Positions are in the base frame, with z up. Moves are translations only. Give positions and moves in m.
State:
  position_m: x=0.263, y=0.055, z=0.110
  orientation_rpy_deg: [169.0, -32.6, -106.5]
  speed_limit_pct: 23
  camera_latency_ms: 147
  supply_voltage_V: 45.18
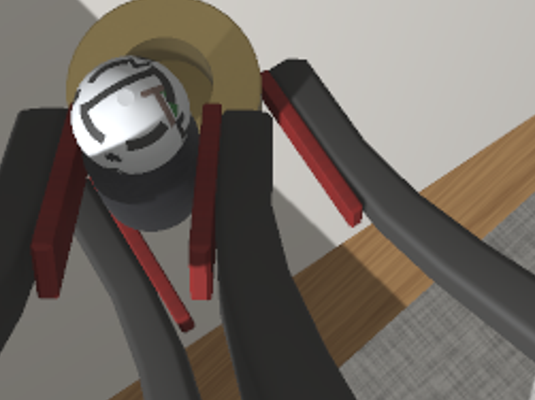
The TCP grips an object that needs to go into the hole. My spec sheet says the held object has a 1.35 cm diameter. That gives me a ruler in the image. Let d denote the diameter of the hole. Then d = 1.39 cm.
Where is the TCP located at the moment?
x=0.263, y=0.055, z=0.110
